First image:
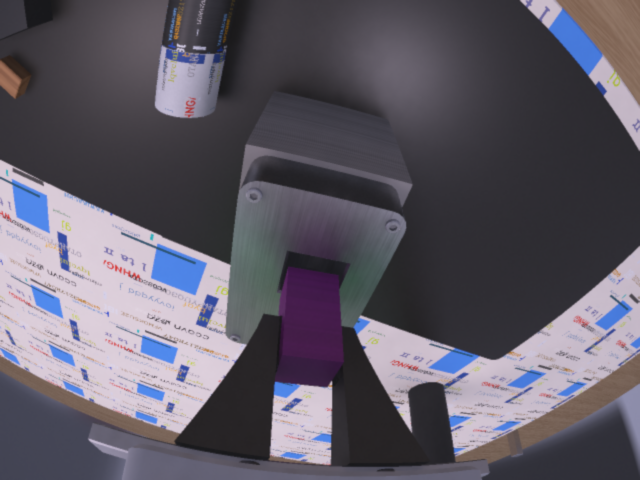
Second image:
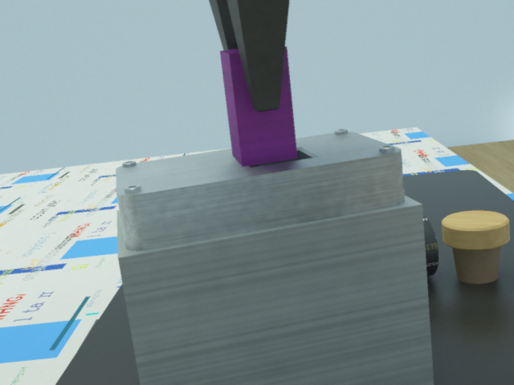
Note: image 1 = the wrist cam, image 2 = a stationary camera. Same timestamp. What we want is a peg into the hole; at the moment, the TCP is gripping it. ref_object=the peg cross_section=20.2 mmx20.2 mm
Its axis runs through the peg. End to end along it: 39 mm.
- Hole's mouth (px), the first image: (311, 278)
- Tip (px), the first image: (307, 287)
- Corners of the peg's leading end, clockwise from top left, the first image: (288, 266), (338, 275), (325, 305), (279, 298)
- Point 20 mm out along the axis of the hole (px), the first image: (309, 318)
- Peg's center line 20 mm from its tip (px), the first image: (307, 327)
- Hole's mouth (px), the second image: (277, 156)
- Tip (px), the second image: (264, 156)
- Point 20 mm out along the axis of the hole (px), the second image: (271, 102)
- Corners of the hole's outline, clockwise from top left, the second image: (241, 156), (298, 147), (316, 156), (253, 166)
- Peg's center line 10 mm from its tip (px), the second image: (261, 130)
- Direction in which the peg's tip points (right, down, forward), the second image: [0.11, 0.96, 0.27]
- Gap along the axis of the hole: 1 mm
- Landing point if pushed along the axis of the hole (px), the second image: (264, 158)
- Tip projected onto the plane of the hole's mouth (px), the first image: (308, 286)
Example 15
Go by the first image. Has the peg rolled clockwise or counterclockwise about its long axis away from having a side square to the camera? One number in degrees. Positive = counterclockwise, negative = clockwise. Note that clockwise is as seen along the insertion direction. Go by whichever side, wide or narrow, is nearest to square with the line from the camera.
-12
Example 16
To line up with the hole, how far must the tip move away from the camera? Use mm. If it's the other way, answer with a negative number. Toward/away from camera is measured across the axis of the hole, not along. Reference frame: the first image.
-5
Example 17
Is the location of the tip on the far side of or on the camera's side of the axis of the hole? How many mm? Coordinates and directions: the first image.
5 mm to the far side
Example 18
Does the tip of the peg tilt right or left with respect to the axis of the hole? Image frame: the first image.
Left
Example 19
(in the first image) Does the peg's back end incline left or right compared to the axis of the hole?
Right
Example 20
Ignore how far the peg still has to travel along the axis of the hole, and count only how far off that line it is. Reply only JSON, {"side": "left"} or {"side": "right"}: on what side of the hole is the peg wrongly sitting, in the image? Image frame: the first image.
{"side": "left"}
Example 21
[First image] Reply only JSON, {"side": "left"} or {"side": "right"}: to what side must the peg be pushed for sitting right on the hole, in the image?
{"side": "right"}
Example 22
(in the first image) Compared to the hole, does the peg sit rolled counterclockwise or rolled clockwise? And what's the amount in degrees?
0°
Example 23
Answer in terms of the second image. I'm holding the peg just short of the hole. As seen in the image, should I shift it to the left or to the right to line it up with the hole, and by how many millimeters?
To the right, 5 mm
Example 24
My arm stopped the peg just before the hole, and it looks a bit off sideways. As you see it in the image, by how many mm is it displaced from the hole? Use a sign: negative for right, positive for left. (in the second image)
+5 mm
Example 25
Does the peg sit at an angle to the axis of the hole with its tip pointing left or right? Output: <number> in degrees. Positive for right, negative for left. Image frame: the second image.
-1
